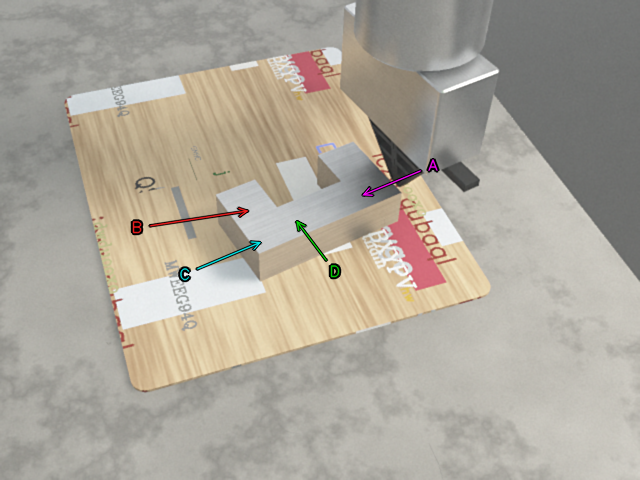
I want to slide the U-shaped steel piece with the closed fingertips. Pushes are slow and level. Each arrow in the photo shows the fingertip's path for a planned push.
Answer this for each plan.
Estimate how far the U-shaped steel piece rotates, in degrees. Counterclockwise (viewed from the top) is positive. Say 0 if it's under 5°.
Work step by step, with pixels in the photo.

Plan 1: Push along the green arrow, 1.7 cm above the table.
Center of mass: [312, 212]
Path: [326, 260] to [297, 221]
Looking along the push, its line passes 1.4 cm left of the center of mass.
Pushing on the left turns it clockwise.
Answer: -20
